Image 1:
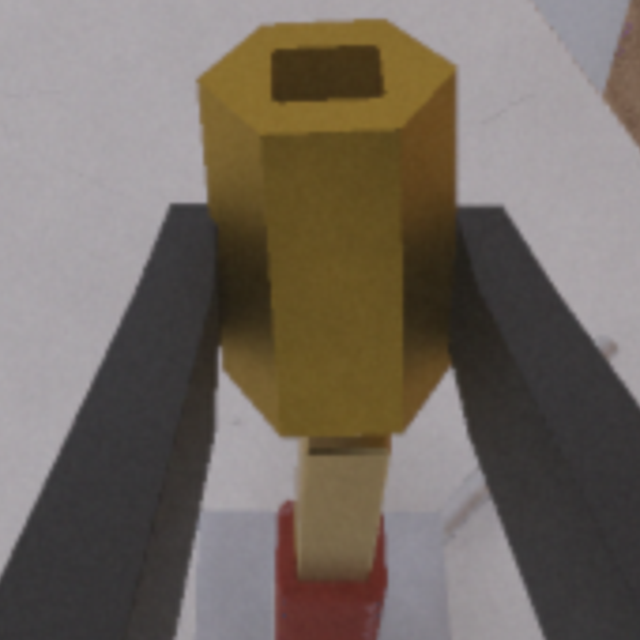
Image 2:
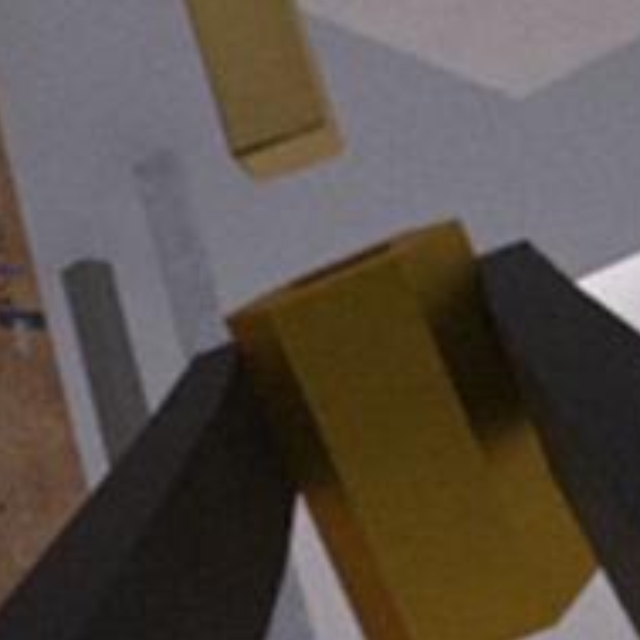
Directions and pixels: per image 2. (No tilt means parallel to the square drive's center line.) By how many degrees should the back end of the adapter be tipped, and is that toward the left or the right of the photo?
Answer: 6.0°, toward the left.
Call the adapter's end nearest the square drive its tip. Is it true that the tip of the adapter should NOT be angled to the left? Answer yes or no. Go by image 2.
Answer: yes
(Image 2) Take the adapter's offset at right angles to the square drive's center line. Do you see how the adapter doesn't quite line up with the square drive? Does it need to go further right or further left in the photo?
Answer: It needs to go further left.
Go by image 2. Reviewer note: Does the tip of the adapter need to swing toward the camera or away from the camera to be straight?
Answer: The tip needs to swing 19.8° away from the camera.
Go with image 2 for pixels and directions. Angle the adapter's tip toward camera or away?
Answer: away
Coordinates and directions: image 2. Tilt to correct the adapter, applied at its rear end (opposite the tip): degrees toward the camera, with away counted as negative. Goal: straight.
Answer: 19.8°
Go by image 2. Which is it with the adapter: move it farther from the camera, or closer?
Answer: Move it farther from the camera, 1.6 mm.
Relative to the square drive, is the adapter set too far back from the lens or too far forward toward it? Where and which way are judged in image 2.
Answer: Too far forward toward the lens, 1.6 mm.
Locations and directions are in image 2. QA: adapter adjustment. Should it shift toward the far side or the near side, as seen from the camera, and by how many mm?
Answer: Far side, 1.6 mm
